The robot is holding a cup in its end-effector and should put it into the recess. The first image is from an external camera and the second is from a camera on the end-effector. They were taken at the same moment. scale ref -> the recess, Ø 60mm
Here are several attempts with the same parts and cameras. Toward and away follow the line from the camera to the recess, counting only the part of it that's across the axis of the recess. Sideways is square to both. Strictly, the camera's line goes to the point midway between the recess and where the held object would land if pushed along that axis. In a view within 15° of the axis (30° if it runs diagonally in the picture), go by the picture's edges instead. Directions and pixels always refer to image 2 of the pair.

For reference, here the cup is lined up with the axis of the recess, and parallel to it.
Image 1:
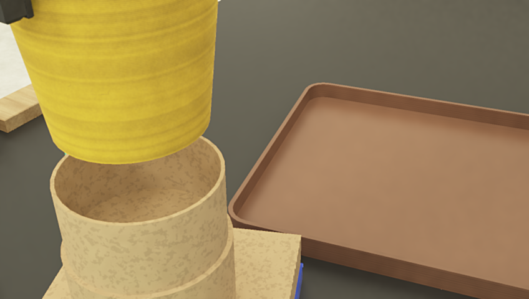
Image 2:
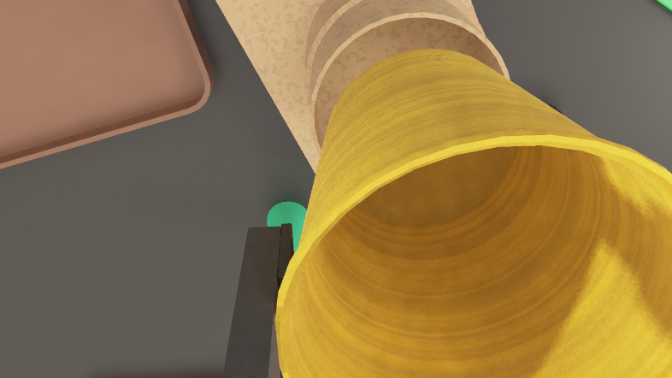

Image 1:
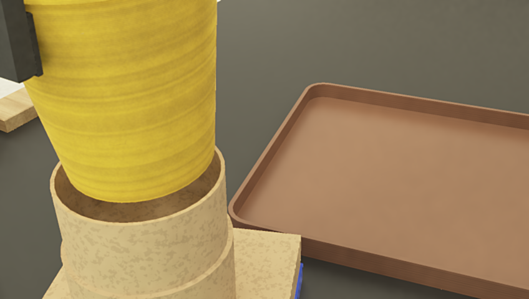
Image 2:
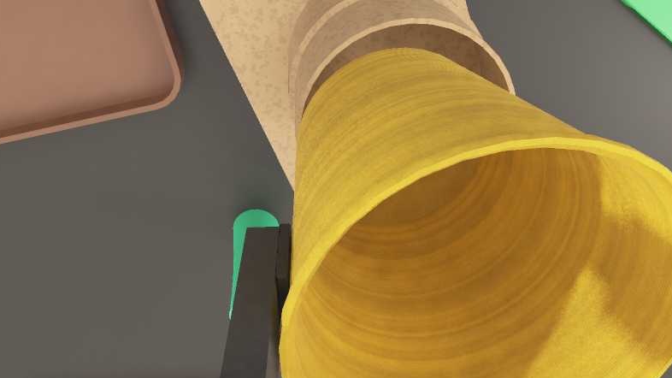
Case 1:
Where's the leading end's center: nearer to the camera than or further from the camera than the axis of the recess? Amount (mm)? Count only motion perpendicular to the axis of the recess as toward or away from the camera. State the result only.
0 mm

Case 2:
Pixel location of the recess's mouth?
[406, 131]

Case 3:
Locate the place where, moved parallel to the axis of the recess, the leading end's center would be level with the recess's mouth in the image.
[390, 138]

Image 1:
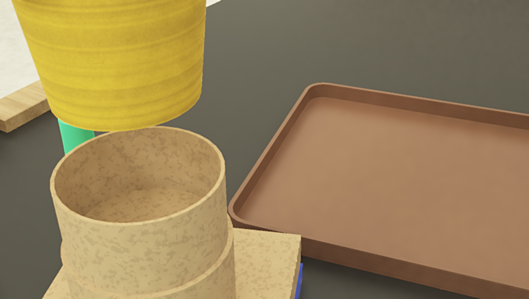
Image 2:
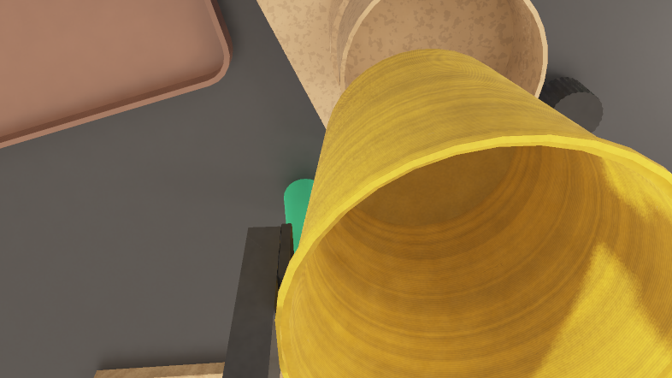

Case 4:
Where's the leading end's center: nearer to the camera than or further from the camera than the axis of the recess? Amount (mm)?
6 mm further

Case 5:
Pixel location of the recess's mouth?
[442, 75]

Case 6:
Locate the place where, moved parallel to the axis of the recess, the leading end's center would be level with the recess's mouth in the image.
[409, 112]

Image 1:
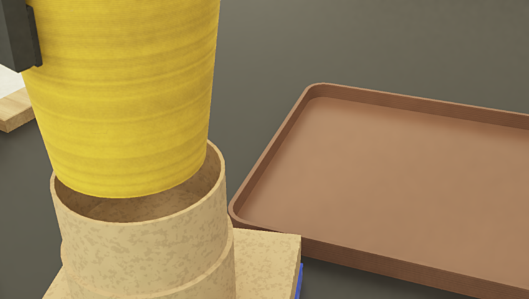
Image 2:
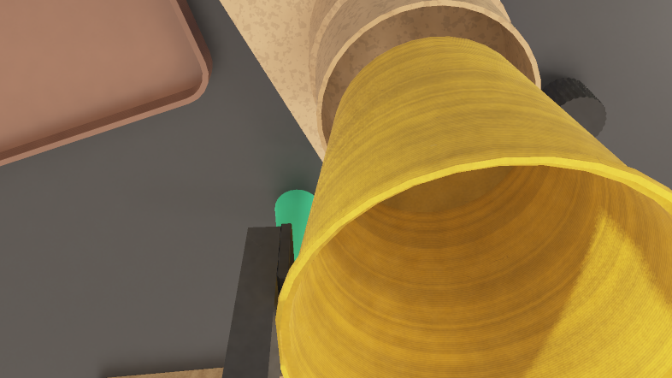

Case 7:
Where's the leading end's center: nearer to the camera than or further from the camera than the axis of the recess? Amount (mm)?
3 mm further

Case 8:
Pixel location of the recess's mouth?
[427, 114]

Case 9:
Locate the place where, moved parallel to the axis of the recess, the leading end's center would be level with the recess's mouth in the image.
[427, 123]

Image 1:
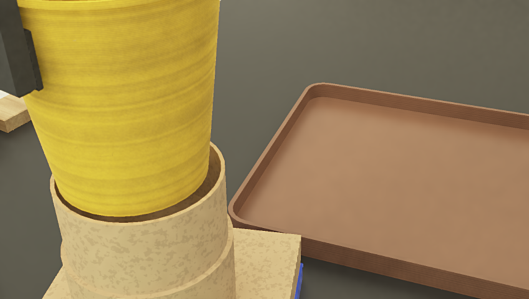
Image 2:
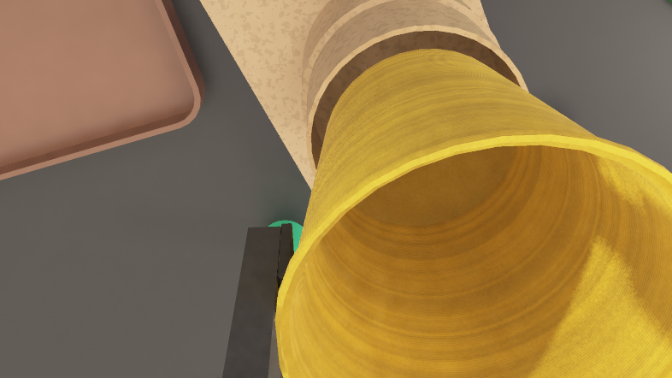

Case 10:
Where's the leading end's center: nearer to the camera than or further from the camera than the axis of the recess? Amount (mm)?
2 mm further

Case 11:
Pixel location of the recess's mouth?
[418, 139]

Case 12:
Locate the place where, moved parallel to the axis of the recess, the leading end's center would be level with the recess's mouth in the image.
[421, 145]
